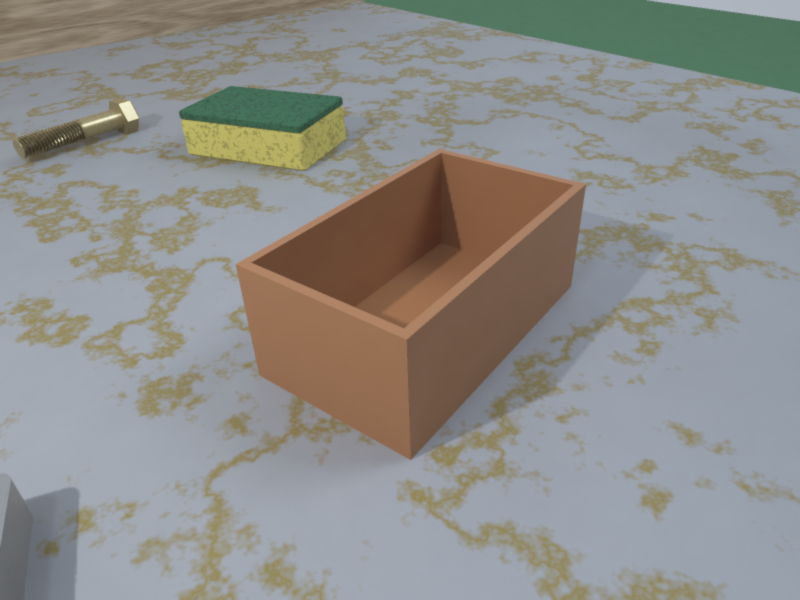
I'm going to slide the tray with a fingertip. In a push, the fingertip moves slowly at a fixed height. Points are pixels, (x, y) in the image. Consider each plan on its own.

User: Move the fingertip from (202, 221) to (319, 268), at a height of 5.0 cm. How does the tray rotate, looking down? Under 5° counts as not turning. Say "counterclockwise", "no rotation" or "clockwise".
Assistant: counterclockwise

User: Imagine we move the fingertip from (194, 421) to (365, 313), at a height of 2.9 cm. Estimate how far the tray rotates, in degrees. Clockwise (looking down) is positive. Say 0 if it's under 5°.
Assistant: 0

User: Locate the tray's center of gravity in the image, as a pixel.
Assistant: (427, 288)

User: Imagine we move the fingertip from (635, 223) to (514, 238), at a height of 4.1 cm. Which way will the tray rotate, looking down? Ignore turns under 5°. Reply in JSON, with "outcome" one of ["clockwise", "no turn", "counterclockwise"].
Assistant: {"outcome": "counterclockwise"}

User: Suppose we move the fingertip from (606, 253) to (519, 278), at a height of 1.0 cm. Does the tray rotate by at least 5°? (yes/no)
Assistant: no

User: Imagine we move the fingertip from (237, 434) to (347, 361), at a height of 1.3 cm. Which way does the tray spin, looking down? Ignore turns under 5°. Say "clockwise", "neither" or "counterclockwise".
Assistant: neither

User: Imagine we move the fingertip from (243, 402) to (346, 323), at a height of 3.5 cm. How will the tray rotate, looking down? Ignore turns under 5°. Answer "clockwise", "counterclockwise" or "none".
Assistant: none

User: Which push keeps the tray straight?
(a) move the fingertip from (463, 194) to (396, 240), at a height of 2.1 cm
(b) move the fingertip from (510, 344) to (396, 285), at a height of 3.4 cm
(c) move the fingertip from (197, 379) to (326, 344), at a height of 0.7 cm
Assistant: (c)

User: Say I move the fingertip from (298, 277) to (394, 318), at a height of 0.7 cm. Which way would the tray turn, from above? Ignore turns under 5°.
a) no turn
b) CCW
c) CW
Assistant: b

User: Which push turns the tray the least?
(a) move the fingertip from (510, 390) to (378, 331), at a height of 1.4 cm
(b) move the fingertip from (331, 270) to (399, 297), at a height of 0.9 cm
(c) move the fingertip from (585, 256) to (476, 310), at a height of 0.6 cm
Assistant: (b)

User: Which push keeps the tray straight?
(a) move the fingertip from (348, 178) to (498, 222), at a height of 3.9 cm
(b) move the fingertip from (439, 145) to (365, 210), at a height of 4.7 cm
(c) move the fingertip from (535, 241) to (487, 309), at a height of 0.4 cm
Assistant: (b)
